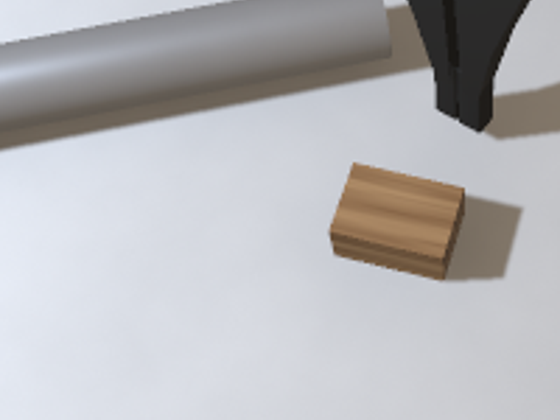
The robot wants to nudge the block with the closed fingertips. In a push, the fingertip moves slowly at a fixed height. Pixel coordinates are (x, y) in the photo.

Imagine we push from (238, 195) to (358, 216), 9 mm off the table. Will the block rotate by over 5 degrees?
No.
